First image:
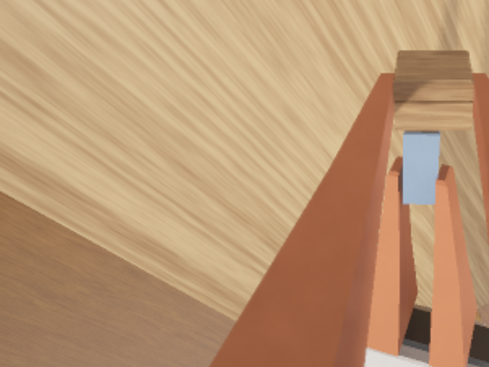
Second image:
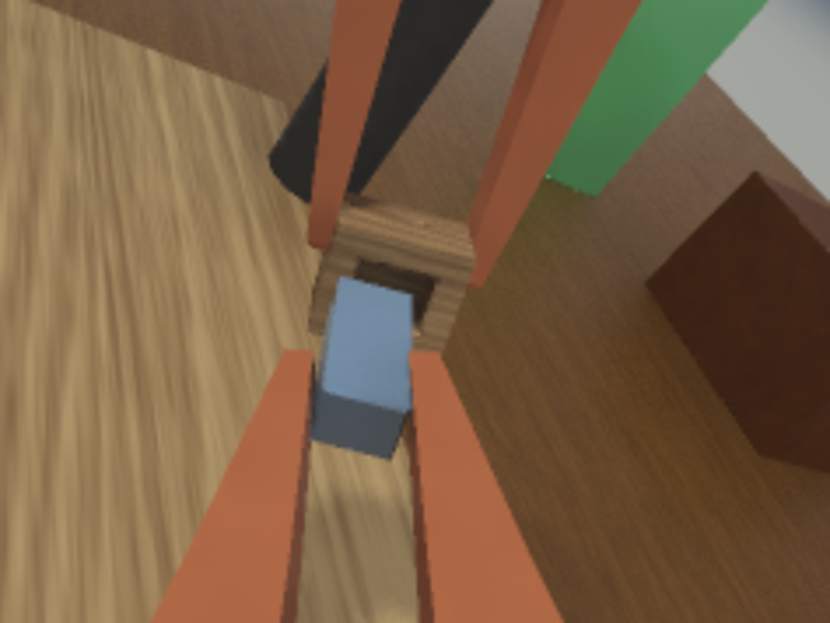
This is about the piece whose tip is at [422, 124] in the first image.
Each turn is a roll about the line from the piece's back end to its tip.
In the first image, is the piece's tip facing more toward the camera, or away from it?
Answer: Toward
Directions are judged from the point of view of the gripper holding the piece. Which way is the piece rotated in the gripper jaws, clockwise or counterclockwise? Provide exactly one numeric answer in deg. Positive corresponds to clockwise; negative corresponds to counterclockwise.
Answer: 14.8
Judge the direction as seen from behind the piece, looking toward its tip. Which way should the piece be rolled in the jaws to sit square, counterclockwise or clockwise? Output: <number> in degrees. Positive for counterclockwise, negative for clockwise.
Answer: 14.8
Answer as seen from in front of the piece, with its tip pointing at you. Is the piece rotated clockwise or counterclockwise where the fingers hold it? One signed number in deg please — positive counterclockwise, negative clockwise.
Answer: 14.8
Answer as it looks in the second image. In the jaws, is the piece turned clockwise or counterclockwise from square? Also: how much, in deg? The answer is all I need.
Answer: 14.8° clockwise
